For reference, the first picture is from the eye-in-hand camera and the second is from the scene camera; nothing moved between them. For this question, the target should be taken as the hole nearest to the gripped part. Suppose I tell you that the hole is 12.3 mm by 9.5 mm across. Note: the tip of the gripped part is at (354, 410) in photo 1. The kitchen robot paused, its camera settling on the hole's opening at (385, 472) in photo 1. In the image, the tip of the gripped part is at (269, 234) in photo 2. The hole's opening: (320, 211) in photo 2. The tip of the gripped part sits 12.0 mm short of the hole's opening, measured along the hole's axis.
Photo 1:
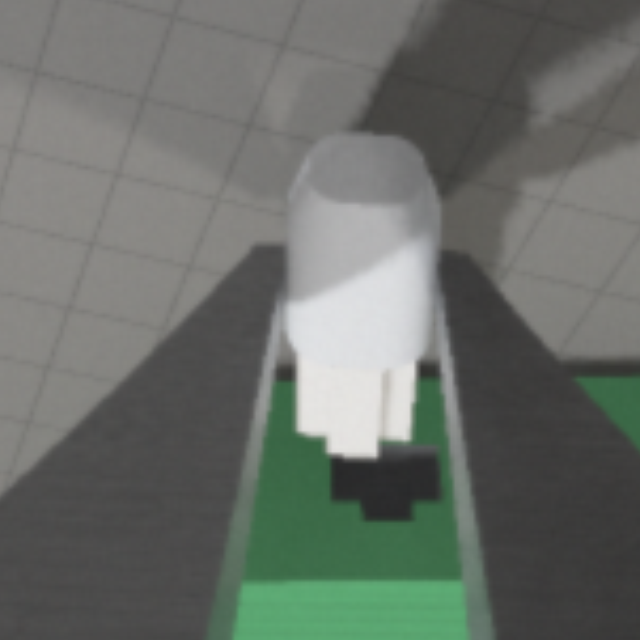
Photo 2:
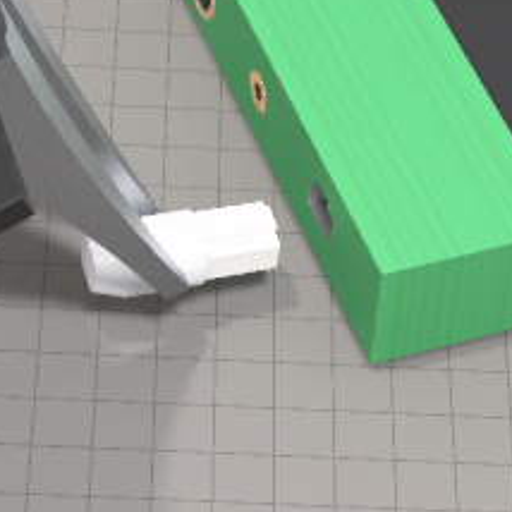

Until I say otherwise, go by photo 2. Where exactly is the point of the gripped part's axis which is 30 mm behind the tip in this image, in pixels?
(123, 258)
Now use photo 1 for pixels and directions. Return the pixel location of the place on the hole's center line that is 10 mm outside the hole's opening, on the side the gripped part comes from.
(385, 417)
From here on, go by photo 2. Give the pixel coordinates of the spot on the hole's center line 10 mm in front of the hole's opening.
(273, 222)
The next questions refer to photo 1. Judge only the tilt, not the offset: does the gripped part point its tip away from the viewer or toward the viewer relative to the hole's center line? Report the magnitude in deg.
away, 2°
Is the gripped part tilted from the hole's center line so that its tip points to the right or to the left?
left
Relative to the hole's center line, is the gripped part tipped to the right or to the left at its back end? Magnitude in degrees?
right, 3°
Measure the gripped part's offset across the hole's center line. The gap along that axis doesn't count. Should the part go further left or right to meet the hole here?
right
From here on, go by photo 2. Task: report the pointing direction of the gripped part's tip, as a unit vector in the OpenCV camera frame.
[0.94, -0.12, 0.32]
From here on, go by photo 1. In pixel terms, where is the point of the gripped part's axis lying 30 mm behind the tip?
(363, 221)
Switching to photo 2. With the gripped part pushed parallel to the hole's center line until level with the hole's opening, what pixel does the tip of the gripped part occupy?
(326, 221)
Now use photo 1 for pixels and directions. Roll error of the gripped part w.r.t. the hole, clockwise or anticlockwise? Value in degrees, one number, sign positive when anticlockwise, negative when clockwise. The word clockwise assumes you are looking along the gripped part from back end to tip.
-3
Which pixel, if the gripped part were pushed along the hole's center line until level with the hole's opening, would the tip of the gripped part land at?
(355, 477)
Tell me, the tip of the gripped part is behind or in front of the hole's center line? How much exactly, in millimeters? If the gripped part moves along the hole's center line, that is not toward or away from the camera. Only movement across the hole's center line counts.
in front, 0.7 mm
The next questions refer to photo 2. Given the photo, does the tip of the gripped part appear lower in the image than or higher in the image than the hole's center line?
lower
